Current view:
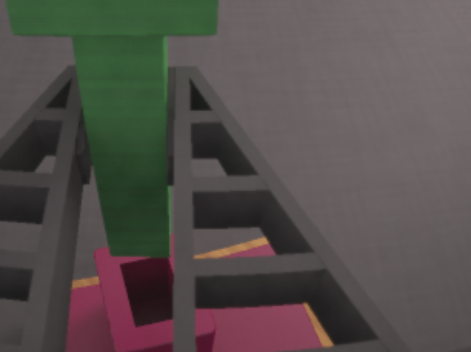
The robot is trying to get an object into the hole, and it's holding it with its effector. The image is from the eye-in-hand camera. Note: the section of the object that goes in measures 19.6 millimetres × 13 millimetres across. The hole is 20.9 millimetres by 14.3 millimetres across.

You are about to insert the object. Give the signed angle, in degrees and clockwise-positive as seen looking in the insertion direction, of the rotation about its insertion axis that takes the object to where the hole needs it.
-15°

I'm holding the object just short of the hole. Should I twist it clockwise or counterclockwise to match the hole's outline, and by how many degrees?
Counterclockwise, 15 degrees.

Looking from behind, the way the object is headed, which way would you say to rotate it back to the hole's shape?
Counterclockwise.

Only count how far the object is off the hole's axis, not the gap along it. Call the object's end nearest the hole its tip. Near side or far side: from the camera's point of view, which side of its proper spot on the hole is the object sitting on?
Far side

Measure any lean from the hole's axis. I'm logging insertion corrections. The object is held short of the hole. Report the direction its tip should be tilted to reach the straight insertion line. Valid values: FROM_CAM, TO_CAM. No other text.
FROM_CAM

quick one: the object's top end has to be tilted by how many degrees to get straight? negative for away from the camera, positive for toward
+3°
